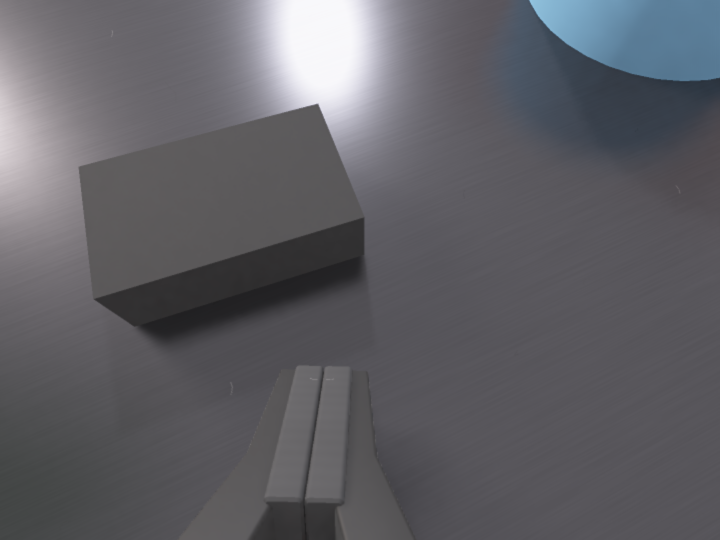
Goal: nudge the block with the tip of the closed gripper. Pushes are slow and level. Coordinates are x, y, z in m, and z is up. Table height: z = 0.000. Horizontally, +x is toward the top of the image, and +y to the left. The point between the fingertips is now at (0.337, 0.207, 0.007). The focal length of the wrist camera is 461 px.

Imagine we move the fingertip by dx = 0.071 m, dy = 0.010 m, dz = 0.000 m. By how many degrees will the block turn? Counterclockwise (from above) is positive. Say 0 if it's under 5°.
48
